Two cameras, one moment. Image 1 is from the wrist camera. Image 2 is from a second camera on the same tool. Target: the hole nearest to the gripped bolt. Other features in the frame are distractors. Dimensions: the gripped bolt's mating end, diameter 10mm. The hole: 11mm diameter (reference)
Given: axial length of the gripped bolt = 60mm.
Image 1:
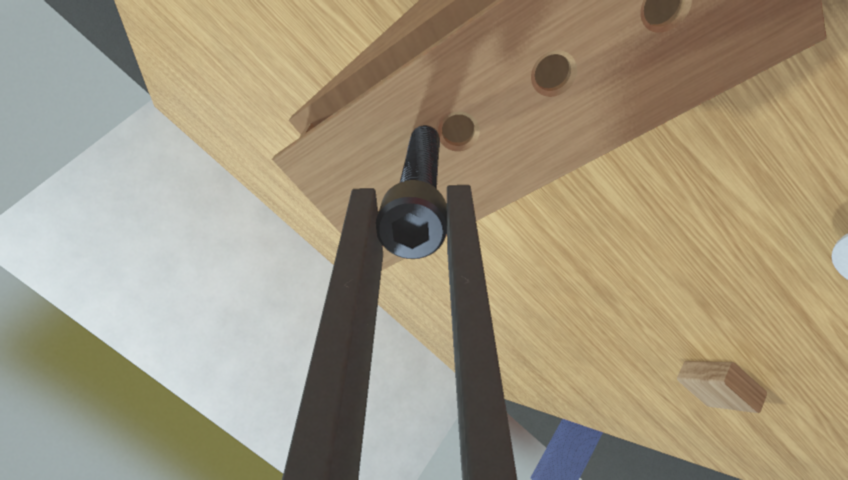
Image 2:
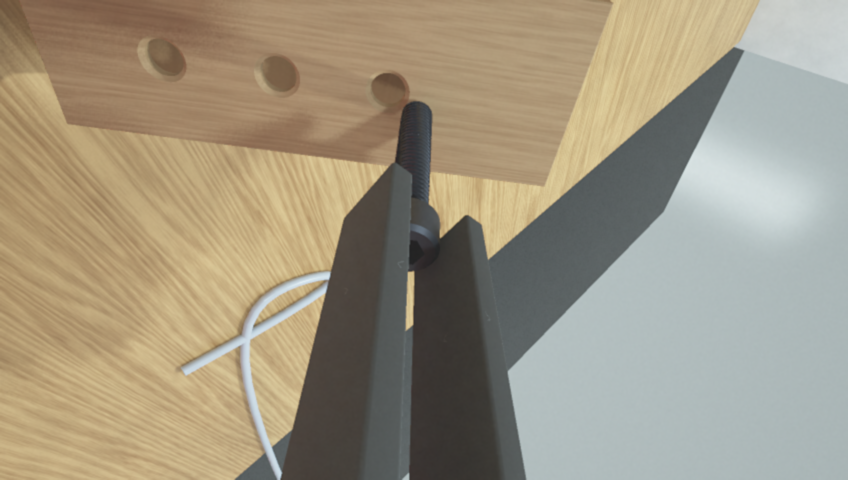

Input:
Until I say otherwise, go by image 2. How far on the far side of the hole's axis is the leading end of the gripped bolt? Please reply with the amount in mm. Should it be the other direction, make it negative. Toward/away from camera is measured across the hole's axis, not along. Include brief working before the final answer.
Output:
Image 2: tip at (417, 114), hole at (387, 92)
Image 1: tip at (425, 139), hole at (458, 132)
Let g be the gap along the axis, d the offset away from image 2's camera, and s the offset to the right in image 2
s ≈ 9.9 mm
In image 2 it looks 4.6 mm out along the axis: 0.38 g + 0.92 d - 0.08 s = 4.6
In image 1 it looks 0.8 mm out along the axis: 0.38 g - 0.84 d + 0.39 s = 0.8
Solving: g = 2.6 mm, d = 4.8 mm
Answer: +4.8
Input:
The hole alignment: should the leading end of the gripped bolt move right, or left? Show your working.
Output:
Tip at (417, 114), hole at (387, 92)
Gap along the axis ≈ 2.6 mm
Pushed straight in, it lands at (417, 111)
Its miss has a component of 31.5 px right
Scale that way ≈ 3.18 px/mm
Offset = 31.5 / 3.18 = 9.9 mm
Answer: left
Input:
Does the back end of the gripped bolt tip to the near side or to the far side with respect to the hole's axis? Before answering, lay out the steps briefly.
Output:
Tip at (417, 114)
30 mm back along its center line: (411, 170)
If it were straight, that would be at (414, 163)
The difference has a component of 8.2 px to the far side
At about 3.27 px/mm, that's 8.2 / 3.27 = 2.5 mm
Its back end leans asin(2.5 / 30) = 5° that way, so its tip points to the near side
Answer: far side
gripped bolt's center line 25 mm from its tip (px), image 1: (420, 168)
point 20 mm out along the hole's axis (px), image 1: (461, 158)
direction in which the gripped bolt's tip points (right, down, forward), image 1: [0.05, -0.52, 0.85]
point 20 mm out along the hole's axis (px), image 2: (382, 120)
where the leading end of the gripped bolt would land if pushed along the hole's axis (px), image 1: (425, 136)
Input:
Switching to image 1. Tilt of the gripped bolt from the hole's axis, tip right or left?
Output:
right
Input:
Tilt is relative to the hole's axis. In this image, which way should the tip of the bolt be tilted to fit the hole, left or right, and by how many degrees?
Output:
Left, 2 degrees
